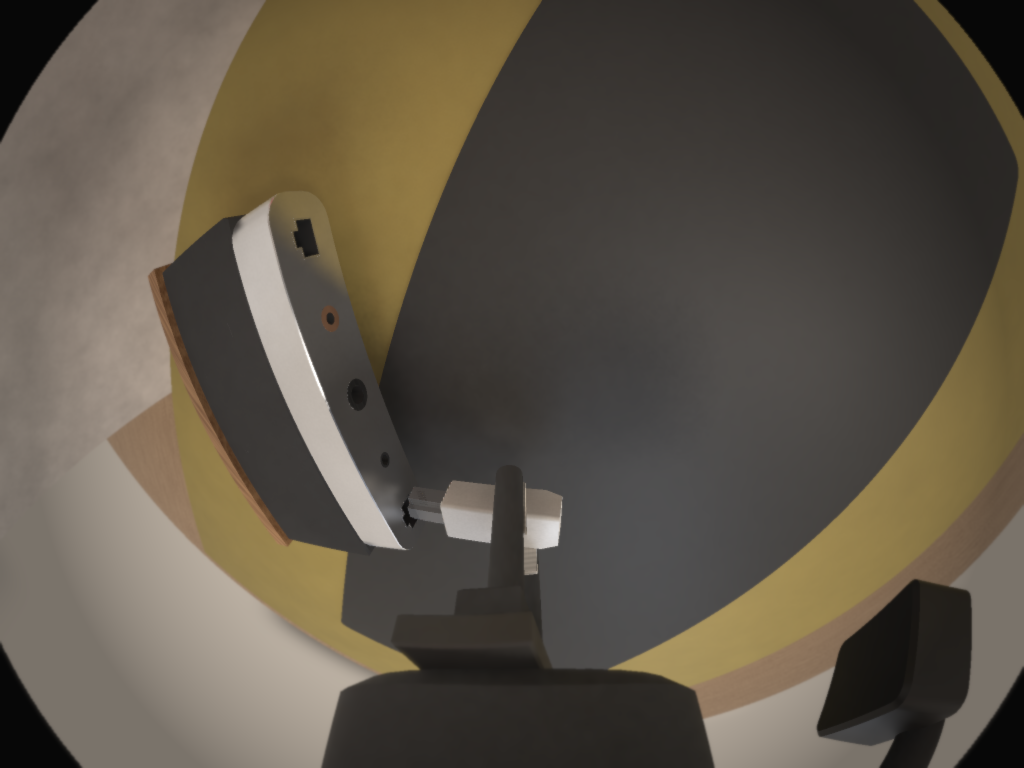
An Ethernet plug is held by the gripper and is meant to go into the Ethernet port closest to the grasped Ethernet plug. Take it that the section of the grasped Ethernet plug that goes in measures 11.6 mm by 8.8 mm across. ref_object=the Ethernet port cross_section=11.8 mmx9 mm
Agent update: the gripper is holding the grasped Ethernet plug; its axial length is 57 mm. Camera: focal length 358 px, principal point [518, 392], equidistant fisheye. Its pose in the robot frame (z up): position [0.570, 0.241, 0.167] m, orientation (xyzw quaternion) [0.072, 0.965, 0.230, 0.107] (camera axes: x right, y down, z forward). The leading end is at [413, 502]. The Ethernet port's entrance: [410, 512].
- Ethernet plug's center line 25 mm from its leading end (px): [474, 512]
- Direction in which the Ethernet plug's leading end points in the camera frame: [-0.98, -0.05, 0.17]
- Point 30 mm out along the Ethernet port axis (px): [480, 515]
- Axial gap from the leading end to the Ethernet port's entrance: 2.2 mm
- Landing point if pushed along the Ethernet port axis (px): [409, 502]
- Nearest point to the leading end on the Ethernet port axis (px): [415, 512]
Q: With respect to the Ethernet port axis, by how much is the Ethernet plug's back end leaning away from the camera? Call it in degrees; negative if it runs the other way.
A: 6
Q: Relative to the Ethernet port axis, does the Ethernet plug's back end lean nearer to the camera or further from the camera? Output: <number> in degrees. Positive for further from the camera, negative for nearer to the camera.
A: 6
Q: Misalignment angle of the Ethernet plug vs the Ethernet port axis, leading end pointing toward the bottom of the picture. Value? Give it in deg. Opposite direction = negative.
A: -6
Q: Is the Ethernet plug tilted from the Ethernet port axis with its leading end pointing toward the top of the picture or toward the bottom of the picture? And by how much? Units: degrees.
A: 6° up
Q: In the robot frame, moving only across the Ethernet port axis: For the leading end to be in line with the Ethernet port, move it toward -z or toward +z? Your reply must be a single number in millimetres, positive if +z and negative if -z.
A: 2.1
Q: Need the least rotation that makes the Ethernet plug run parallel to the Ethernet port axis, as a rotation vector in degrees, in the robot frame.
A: [0, 0, 9]
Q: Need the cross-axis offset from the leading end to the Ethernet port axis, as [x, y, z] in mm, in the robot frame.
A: [0.0, 3.6, 2.1]
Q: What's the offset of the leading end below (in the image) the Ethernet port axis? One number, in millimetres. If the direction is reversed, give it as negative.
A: -4.0
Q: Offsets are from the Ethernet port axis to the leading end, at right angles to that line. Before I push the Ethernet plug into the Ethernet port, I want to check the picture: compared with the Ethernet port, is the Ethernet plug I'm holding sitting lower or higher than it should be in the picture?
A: higher
